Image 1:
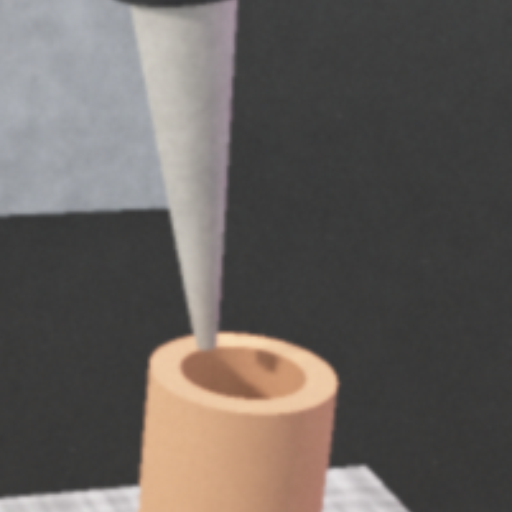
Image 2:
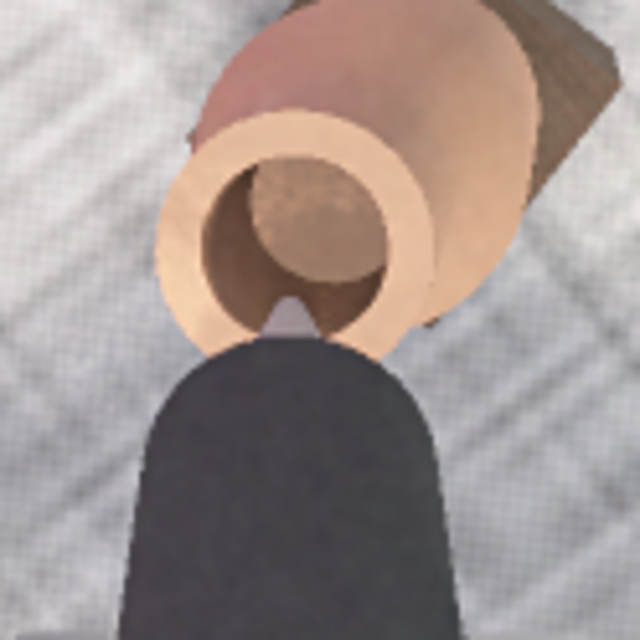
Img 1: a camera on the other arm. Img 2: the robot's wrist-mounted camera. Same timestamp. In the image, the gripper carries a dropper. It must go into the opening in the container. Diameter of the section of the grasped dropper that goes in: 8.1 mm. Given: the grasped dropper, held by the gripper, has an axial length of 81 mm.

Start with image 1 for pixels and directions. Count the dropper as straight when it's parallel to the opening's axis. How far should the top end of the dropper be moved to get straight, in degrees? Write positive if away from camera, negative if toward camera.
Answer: +3°
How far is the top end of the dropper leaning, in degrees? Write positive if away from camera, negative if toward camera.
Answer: -3°
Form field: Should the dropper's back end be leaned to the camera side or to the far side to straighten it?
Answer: The back end should be leaned 3° to the far side.
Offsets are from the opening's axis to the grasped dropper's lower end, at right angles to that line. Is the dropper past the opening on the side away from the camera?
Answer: Yes
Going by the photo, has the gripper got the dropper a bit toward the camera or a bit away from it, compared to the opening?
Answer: A bit away from the camera, 0.9 mm.
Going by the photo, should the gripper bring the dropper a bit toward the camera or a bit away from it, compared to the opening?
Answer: A bit toward the camera, 0.9 mm.
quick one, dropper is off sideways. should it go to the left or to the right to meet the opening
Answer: to the right
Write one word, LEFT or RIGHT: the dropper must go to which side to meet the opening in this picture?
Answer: RIGHT
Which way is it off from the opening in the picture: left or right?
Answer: Left
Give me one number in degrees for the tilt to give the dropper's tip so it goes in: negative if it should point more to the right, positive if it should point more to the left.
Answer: +8°
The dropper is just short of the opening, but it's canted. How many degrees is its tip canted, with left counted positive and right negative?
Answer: -8°
